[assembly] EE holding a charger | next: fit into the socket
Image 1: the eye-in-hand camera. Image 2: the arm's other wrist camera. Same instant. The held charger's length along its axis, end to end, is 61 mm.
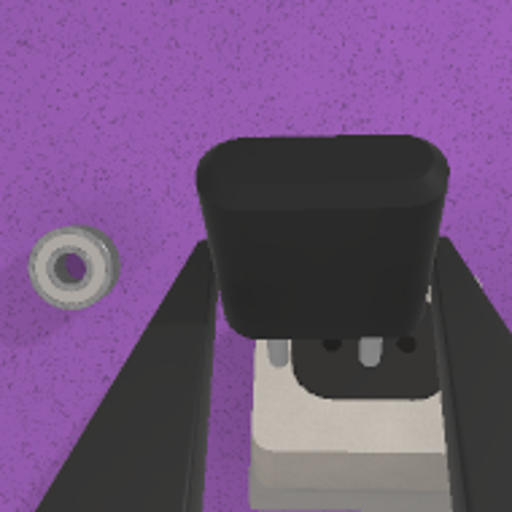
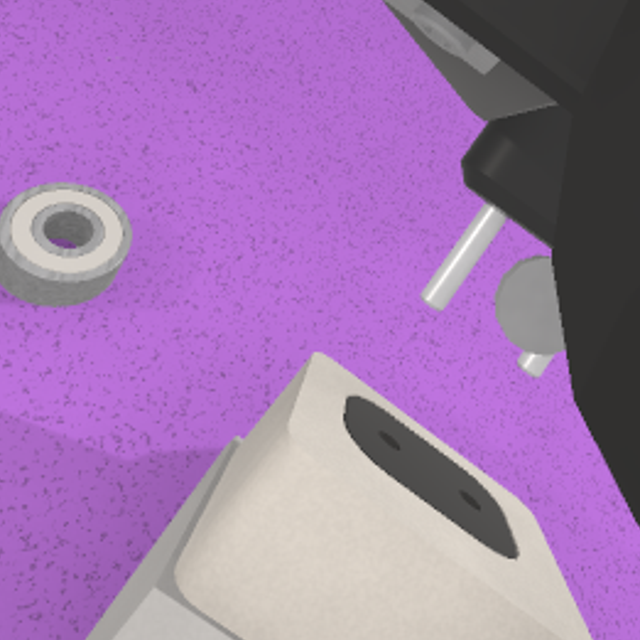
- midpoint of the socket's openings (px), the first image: [369, 343]
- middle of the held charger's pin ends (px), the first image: [324, 359]
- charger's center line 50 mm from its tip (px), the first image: [322, 206]
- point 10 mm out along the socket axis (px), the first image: [373, 322]
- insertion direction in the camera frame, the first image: [-0.02, 0.58, 0.81]
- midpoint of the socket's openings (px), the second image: [430, 470]
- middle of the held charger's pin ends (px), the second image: [478, 338]
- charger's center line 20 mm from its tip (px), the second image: [550, 234]
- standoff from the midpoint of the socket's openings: 25.7 mm
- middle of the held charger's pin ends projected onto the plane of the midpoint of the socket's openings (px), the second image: [374, 473]
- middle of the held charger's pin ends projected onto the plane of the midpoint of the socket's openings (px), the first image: [319, 412]
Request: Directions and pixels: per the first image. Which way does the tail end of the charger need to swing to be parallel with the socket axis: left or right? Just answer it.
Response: right
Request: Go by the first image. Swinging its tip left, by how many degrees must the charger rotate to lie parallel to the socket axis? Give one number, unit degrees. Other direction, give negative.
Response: 3
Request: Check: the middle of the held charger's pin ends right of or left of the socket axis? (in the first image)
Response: left
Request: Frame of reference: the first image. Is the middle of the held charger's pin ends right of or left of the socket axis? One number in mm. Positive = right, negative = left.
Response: -9.6
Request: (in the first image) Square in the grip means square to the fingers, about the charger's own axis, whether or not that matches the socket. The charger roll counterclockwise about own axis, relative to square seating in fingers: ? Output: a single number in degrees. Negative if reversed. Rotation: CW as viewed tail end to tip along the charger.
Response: 0
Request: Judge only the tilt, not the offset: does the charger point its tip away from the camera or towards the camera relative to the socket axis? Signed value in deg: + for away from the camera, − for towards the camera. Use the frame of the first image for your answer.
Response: 1
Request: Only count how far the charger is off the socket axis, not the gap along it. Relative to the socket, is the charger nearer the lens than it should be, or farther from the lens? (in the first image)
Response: Nearer
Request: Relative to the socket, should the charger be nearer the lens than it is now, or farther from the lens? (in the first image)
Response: Farther
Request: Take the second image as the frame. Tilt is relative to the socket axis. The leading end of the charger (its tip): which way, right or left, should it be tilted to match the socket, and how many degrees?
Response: Left, 3°
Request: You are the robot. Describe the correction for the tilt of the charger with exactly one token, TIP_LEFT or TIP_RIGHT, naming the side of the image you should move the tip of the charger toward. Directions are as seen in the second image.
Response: TIP_LEFT
